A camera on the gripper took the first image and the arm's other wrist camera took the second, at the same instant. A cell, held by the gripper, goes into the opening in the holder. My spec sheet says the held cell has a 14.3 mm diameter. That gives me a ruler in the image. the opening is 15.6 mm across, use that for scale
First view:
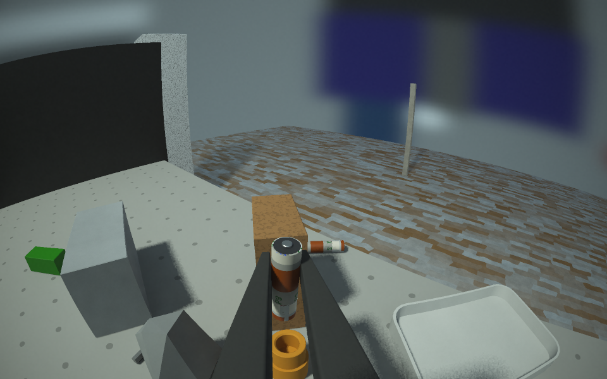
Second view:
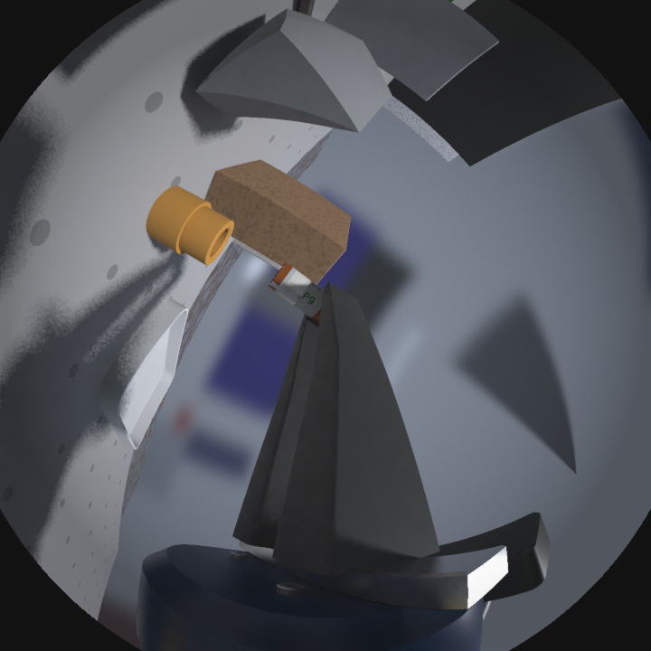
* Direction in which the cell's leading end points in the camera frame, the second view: [-0.77, -0.57, -0.27]
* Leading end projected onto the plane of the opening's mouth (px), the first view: (285, 342)
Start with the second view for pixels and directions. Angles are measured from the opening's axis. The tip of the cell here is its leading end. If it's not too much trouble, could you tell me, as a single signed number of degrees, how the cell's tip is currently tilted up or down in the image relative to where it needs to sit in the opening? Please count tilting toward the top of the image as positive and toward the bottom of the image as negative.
+5°
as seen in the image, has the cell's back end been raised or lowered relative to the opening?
it's been lowered.
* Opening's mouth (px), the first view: (287, 342)
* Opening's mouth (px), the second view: (220, 243)
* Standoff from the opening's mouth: 31.2 mm
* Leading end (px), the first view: (283, 311)
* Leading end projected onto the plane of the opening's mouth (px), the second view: (221, 240)
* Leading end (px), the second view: (276, 274)
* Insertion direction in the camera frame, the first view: [-0.01, 0.93, 0.36]
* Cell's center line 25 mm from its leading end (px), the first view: (285, 282)
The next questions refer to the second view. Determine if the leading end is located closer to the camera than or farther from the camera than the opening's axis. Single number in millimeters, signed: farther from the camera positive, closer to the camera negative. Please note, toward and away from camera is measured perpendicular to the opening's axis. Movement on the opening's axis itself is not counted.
-0.8
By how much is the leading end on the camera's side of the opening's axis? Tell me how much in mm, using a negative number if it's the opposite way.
+0.8
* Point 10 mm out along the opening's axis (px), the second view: (237, 253)
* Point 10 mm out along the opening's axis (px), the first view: (287, 333)
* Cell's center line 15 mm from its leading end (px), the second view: (302, 292)
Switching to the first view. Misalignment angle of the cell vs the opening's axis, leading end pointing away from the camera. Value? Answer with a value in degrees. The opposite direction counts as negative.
+5
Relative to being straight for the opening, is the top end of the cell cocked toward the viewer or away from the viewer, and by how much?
Toward the viewer, 5°
